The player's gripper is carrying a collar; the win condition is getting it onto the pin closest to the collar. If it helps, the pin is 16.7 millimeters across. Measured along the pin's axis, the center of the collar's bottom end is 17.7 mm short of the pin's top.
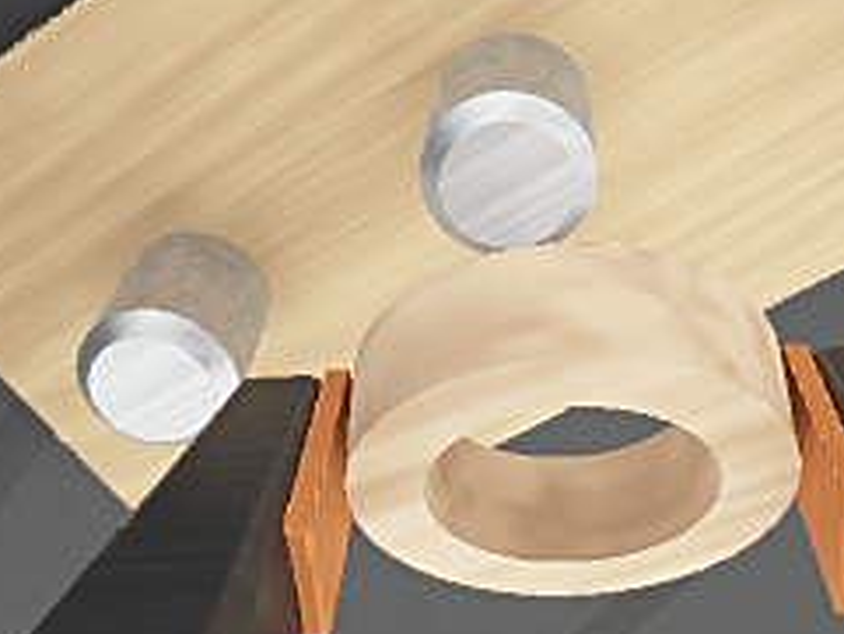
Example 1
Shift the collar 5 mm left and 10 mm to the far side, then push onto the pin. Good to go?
No. That move goes the wrong way. Tilt the collar's tail end 3 degrees left and 21 degrees to the near side, pivoting on its leading end. Move the collar 5 mm left and 10 mm to the near side. Then slide it straight on.
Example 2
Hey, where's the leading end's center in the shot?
[565, 382]
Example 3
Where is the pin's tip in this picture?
[507, 186]
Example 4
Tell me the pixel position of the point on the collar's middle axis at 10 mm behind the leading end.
[572, 486]
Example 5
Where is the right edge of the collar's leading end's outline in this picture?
[776, 378]
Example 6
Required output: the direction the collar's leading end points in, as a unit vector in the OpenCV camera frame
[-0.02, -0.77, 0.63]
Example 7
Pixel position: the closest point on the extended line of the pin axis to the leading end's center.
[501, 277]
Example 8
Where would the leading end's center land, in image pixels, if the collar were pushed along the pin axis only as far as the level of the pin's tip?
[563, 280]
